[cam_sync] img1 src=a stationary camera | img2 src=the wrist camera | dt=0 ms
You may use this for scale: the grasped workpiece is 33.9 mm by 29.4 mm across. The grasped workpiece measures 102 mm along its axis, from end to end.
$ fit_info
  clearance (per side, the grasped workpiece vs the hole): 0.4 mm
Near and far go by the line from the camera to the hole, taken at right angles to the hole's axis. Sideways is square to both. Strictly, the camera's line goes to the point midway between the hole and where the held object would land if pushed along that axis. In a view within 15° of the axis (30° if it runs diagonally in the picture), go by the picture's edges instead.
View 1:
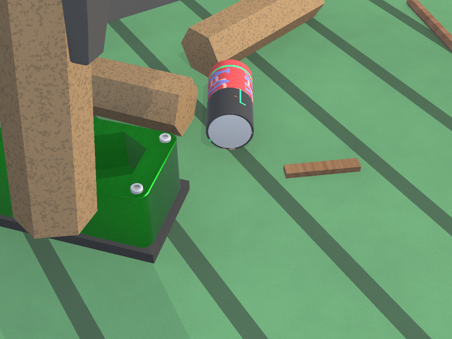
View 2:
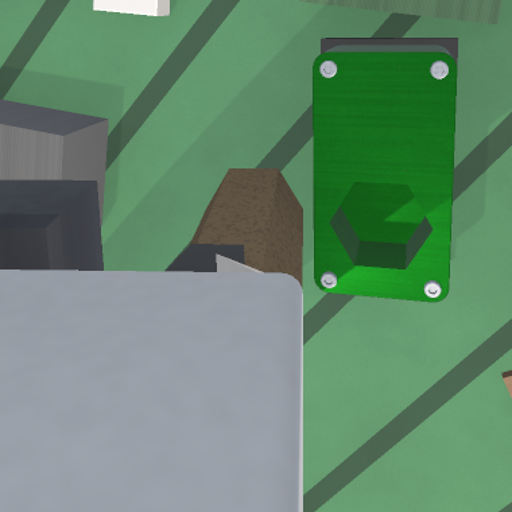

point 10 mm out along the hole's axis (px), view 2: (378, 237)
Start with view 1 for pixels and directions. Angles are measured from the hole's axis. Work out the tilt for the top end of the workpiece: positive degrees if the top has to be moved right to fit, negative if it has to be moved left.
-7°
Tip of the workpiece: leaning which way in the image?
Left
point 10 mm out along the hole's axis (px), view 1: (106, 138)
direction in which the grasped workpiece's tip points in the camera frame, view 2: [0.04, -0.20, 0.98]
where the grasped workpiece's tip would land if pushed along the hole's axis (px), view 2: (257, 205)
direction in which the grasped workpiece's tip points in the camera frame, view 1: [-0.07, 0.83, 0.56]
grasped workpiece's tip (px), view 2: (254, 208)
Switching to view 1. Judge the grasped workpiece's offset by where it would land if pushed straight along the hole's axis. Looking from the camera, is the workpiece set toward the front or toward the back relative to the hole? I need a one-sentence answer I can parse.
It is set toward the front.
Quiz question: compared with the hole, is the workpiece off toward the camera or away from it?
Toward it
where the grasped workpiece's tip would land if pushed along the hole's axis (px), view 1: (57, 219)
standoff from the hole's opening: 3 mm
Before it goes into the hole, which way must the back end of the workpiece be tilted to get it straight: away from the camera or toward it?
The back end must be tilted 8° toward the camera.
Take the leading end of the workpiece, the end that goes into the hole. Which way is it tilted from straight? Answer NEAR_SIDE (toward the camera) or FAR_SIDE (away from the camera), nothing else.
NEAR_SIDE
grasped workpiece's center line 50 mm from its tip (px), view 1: (46, 108)
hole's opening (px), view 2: (380, 225)
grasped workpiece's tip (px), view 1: (55, 214)
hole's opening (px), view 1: (109, 154)
